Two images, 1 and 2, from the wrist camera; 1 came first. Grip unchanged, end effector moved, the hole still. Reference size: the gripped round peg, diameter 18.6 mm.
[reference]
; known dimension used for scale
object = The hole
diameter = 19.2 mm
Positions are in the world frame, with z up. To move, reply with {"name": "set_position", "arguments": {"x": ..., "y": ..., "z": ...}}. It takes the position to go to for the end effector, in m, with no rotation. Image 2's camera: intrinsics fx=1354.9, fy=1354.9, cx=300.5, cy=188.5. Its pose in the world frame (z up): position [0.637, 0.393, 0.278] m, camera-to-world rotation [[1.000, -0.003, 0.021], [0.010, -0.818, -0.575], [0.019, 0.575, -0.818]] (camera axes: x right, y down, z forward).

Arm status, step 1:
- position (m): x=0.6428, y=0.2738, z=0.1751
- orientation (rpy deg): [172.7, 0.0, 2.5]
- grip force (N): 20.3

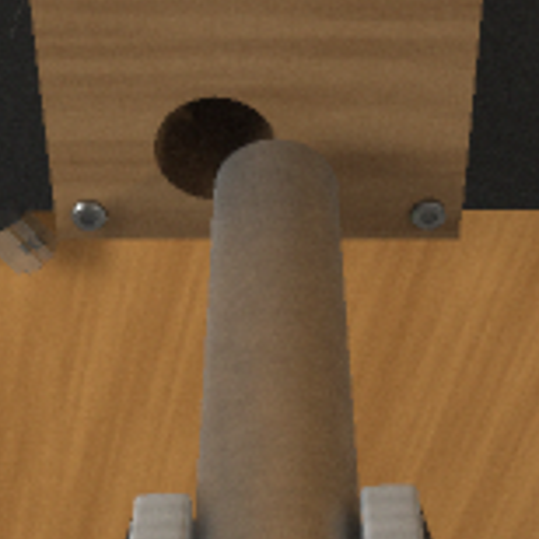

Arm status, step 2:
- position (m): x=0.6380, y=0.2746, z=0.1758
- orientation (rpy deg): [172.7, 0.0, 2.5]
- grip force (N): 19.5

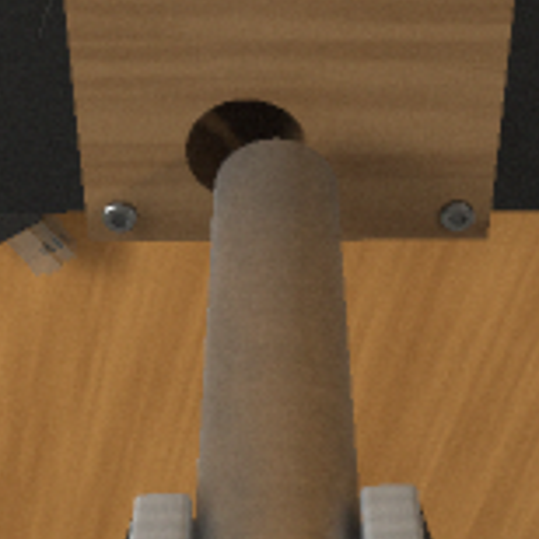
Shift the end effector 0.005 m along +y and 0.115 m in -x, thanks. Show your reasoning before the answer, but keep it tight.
Now at x=0.6380, y=0.2746, z=0.1758
Move by x=-0.1150, y=0.0050, z=0.0000
x: 0.6380 - 0.1150 = 0.5230
y: 0.2746 + 0.0050 = 0.2796
z: 0.1758 + 0.0000 = 0.1758
So: {"name": "set_position", "arguments": {"x": 0.5230, "y": 0.2796, "z": 0.1758}}
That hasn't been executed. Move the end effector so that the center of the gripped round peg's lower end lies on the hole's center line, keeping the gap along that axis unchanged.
{"name": "set_position", "arguments": {"x": 0.6335, "y": 0.2758, "z": 0.1758}}
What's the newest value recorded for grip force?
19.5 N
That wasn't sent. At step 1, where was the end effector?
x=0.6428, y=0.2738, z=0.1751
